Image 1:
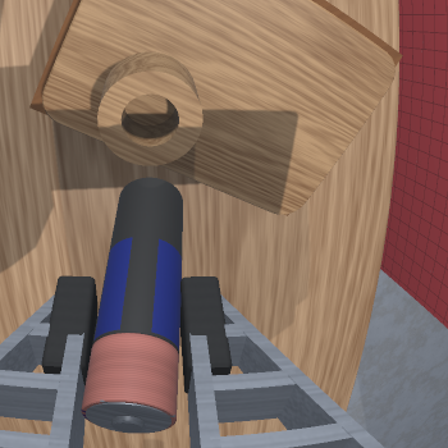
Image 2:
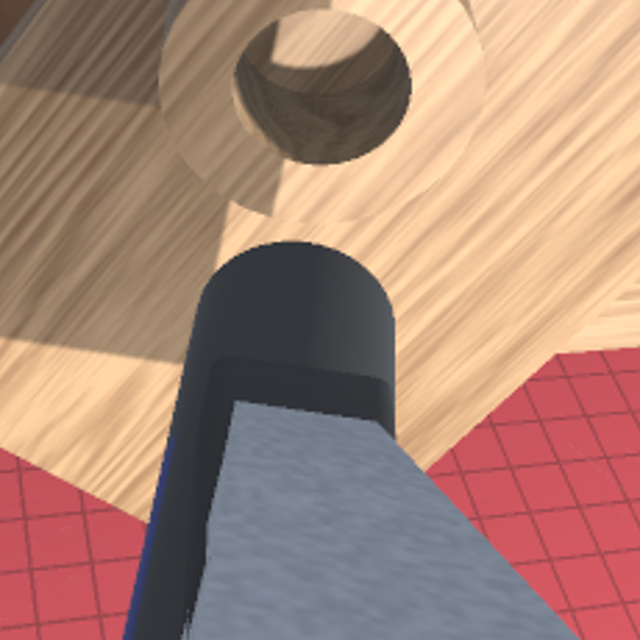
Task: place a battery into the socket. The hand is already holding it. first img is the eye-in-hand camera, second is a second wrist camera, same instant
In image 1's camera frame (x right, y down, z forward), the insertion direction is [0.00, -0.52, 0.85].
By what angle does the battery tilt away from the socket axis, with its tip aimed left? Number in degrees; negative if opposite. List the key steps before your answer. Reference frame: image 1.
Tip at (151, 201)
50 mm back along its center line: (128, 419)
If it were straight, that would be at (154, 409)
The difference has a component of 26.8 px left
At about 6.92 px/mm, that's 26.8 / 6.92 = 3.9 mm
Its tail end leans asin(3.9 / 50) = 4° that way, so its tip points right
=> -4
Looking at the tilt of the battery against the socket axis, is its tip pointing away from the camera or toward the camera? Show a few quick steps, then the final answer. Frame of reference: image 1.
If it were straight, the battery would be seen about 36° from end-on
It's seen about 41° from end-on
Its tail end leans 41 - 36 = 5° away from the camera, so its tip points toward the camera
=> Toward
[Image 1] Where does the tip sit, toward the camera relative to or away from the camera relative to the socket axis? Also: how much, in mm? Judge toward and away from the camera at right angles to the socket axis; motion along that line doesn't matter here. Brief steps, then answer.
Image 1: tip at (151, 201), socket at (150, 121)
Image 2: tip at (295, 324), socket at (321, 89)
Let g be the gap along the axis, d the offset away from image 1's camera, and s the offset to the right in image 1
s ≈ -0.1 mm
In image 1 it looks 17.8 mm out along the axis: 0.43 g + 0.9 d = 17.8
In image 2 it looks 16.7 mm out along the axis: 0.5 g - 0.2 d + 0.84 s = 16.7
Solving: g = 34.8 mm, d = 3.1 mm
=> Away, 3.1 mm
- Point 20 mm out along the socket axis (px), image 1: (150, 156)
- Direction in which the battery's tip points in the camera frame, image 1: [0.08, -0.60, 0.80]
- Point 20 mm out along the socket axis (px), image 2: (328, 212)
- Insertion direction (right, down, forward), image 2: [0.00, -0.52, 0.85]
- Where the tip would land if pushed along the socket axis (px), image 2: (291, 83)
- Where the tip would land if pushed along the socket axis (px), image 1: (149, 129)
